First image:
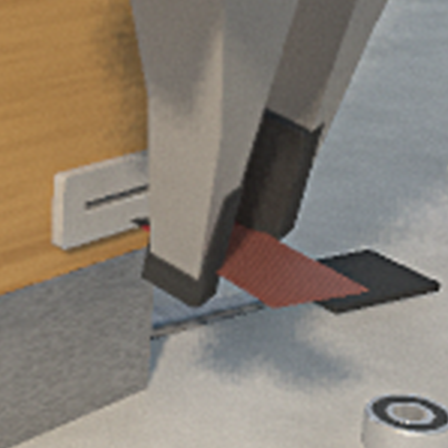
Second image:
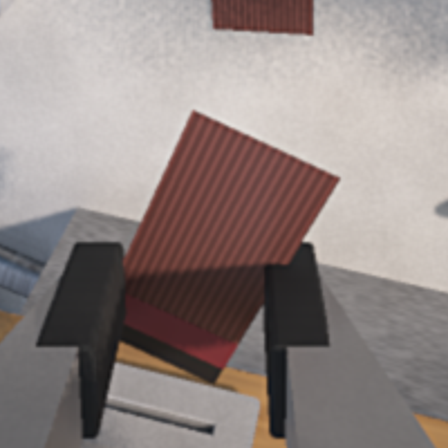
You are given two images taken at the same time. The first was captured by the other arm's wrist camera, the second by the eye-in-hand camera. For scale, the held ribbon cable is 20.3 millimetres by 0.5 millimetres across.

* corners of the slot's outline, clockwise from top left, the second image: (84,390), (214,423), (211,433), (80,399)
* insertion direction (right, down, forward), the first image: [-0.70, -0.28, 0.66]

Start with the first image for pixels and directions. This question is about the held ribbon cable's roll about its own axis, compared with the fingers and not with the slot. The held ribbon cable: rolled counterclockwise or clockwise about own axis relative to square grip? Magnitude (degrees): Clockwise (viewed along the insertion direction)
clockwise, 13°
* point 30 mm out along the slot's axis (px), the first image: (241,236)
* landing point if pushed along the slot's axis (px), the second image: (148,412)
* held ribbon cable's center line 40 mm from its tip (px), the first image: (304,289)
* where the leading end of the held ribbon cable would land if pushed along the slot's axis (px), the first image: (124,196)

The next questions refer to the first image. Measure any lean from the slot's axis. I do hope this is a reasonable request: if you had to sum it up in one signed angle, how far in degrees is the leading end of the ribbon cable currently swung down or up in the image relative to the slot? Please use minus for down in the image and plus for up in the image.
+7°

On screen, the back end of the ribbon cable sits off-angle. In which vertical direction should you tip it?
Up

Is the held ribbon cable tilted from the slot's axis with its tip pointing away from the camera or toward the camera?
away
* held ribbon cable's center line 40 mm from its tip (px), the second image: (252,169)
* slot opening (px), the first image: (124,196)
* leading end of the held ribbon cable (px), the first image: (175,214)
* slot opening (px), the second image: (147,411)
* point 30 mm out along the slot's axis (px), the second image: (159,278)
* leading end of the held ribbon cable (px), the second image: (153,355)
